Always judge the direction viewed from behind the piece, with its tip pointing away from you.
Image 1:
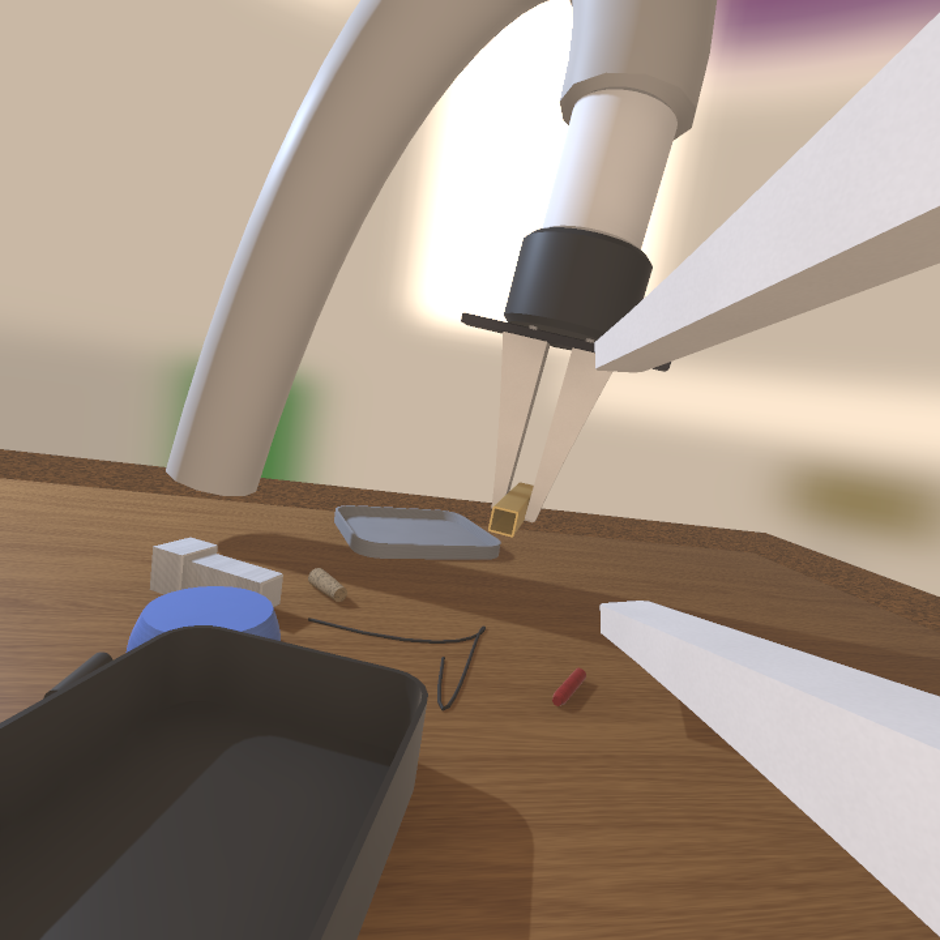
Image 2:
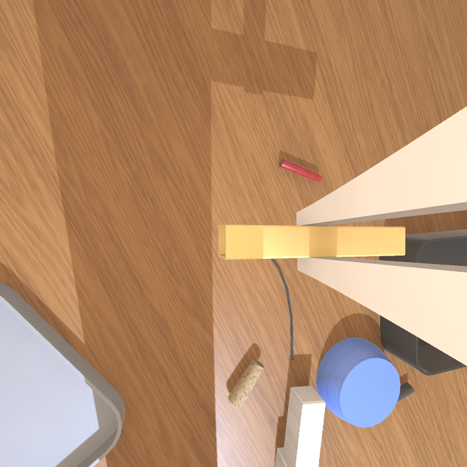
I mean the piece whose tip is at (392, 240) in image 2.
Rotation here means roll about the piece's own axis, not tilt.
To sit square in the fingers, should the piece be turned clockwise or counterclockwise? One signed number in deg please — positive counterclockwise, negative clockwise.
3
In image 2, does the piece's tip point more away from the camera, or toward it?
away
